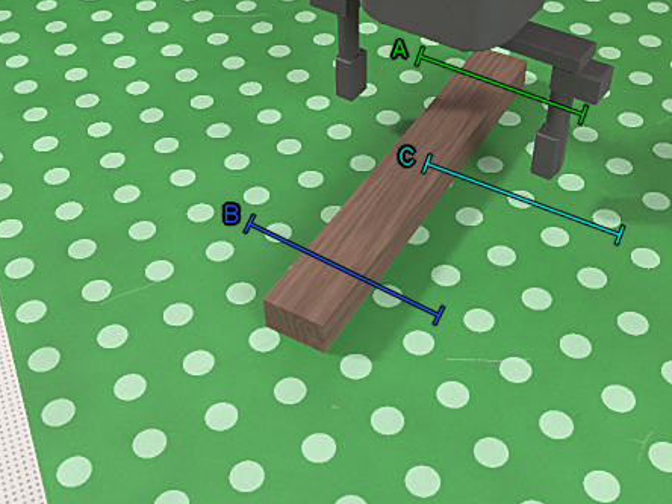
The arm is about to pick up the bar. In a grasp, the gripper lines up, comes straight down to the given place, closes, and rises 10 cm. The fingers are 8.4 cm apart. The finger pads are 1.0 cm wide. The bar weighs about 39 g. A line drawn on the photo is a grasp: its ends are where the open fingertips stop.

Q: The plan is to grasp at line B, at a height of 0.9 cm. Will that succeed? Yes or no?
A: Yes
